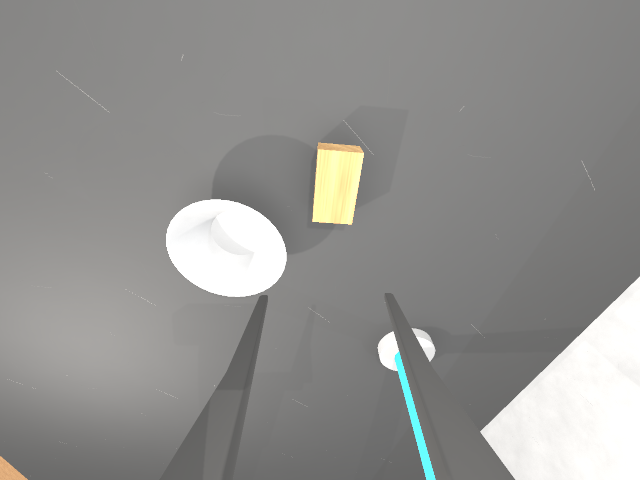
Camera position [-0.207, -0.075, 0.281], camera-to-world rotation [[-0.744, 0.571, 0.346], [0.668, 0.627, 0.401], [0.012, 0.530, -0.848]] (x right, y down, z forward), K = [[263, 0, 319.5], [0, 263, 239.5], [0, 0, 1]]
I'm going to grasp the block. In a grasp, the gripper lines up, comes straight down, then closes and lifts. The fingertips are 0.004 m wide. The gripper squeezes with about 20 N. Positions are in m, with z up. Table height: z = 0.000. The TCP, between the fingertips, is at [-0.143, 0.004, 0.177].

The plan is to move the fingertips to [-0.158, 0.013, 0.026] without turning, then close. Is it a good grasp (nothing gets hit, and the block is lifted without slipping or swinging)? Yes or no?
Yes

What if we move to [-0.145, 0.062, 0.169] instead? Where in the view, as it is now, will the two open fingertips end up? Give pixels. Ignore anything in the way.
[338, 335] and [434, 333]

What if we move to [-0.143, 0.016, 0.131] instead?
[290, 259] and [379, 258]
